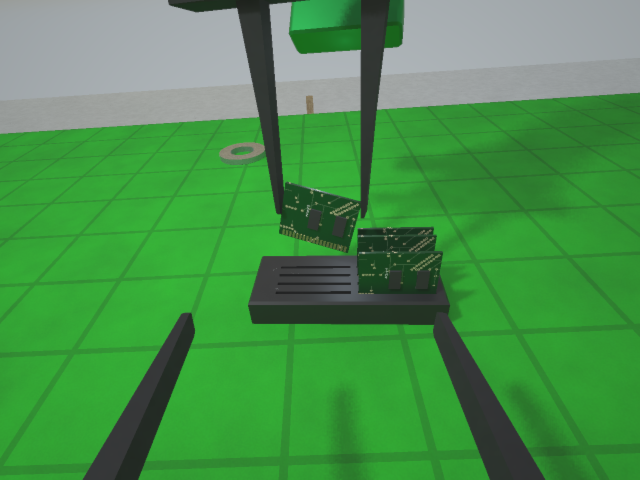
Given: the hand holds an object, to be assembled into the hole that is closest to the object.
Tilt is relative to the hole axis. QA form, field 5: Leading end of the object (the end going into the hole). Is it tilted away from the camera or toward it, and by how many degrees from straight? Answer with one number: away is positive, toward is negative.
2°
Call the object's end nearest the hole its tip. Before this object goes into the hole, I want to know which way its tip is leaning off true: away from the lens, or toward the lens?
Away from the lens
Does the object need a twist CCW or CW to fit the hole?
It needs an 11° twist CCW.
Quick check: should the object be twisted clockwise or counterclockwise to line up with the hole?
counterclockwise
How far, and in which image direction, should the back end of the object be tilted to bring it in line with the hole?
13° to the left
